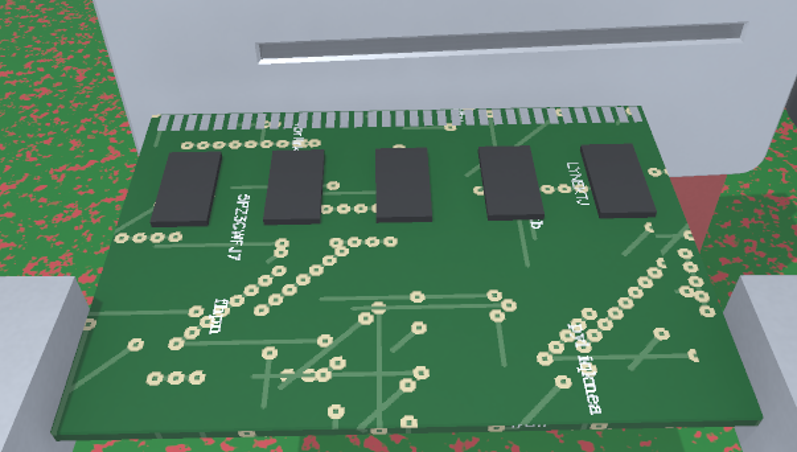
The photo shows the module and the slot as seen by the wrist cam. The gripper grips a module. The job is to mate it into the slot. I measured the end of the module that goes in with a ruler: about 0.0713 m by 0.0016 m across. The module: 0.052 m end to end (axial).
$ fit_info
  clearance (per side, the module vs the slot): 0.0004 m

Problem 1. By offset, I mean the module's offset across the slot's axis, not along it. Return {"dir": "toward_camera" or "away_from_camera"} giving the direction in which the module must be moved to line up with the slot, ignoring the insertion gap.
{"dir": "toward_camera"}
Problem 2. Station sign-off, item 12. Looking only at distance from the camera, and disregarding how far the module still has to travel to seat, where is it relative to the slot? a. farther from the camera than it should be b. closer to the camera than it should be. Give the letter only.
a
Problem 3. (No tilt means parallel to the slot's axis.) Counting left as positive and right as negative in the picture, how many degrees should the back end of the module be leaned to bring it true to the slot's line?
-4°
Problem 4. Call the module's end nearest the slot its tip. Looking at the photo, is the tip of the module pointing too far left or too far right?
It's pointing too far right.
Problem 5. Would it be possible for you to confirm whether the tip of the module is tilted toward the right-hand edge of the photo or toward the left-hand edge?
It is tilted toward the right-hand edge.
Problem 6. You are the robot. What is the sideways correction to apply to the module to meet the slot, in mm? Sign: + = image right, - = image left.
+17.7 mm
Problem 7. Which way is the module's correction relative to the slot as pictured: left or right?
Right
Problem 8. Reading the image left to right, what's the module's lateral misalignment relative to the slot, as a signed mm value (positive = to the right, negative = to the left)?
-17.7 mm
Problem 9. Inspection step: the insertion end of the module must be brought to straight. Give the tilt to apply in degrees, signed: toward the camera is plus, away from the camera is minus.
-4°
